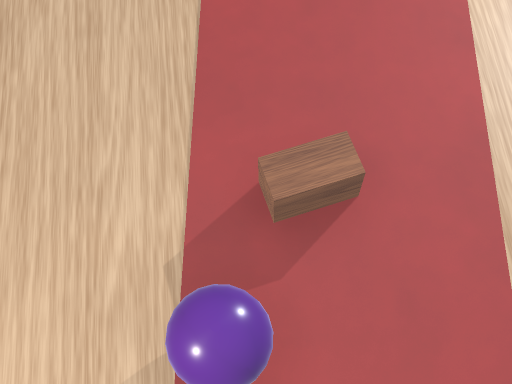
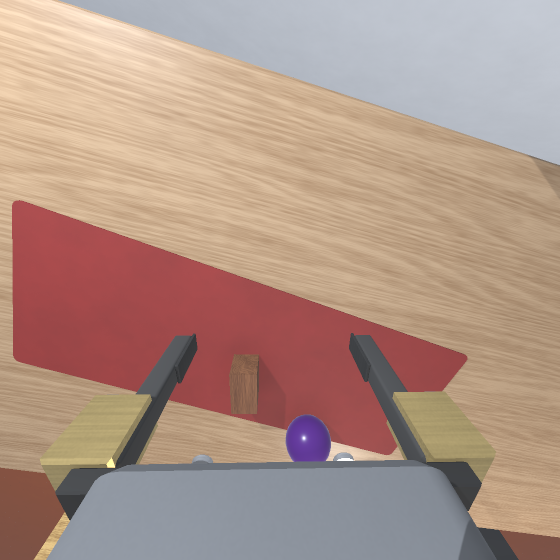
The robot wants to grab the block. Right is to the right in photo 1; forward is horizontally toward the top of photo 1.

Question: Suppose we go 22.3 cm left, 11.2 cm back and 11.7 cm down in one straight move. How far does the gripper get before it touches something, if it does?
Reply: About 25.6 cm
